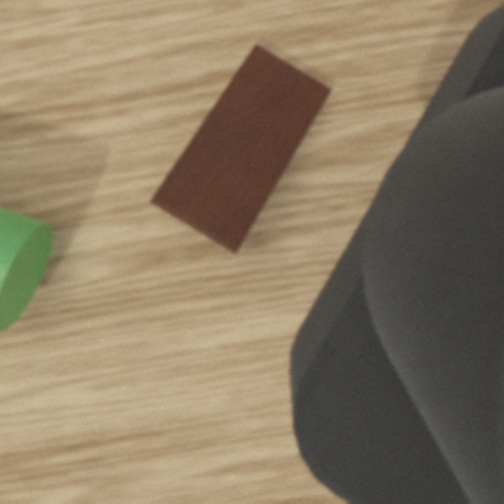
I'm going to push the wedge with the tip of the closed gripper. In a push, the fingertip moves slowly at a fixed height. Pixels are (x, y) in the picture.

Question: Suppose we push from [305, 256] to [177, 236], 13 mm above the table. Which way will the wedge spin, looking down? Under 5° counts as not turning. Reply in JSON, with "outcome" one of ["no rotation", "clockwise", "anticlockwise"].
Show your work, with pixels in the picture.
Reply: In the picture, it goes mostly left.
The center of mass is at [234, 163].
The push's line passes below the center of mass.
Pushing left, below the center of mass, turns it clockwise.
Answer: {"outcome": "clockwise"}
